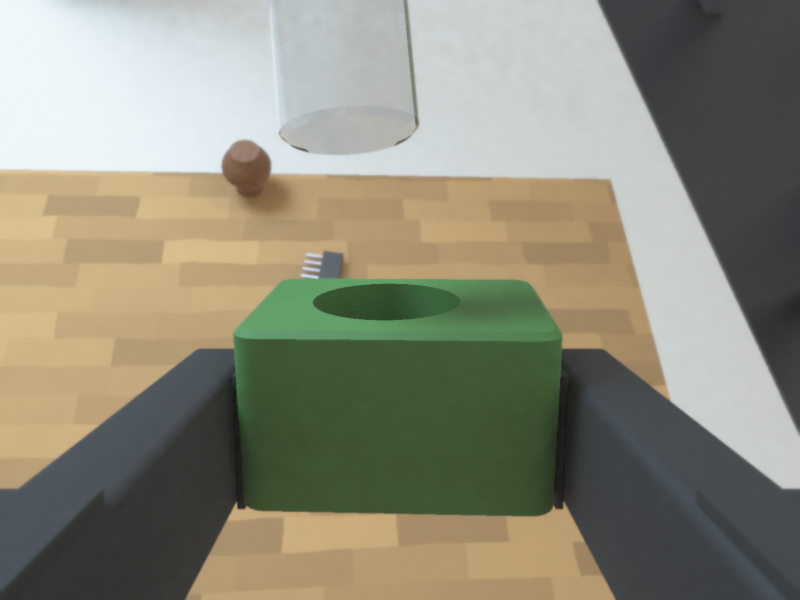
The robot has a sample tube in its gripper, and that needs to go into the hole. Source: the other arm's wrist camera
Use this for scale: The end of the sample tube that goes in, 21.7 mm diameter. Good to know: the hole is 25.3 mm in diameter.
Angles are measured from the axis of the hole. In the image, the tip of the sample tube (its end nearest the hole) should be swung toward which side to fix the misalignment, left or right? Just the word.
left

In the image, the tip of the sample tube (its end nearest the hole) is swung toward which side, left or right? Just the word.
right

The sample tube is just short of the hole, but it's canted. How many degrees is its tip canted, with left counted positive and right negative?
-4°

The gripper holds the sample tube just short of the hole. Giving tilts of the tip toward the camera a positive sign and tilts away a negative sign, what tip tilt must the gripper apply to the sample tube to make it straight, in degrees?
-18°

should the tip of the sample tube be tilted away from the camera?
yes

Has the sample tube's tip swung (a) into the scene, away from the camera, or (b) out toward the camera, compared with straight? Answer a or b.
b

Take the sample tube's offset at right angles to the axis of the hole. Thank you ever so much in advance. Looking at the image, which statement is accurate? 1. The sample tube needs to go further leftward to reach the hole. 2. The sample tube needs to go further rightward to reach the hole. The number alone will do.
2

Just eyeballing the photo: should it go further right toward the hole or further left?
It should go further right.

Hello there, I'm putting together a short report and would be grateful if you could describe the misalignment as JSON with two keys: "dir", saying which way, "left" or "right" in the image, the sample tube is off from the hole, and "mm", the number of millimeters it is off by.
{"dir": "left", "mm": 5.5}

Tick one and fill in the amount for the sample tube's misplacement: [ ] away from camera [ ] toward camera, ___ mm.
Toward camera, 4.9 mm

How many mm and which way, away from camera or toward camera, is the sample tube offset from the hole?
4.9 mm toward the camera.
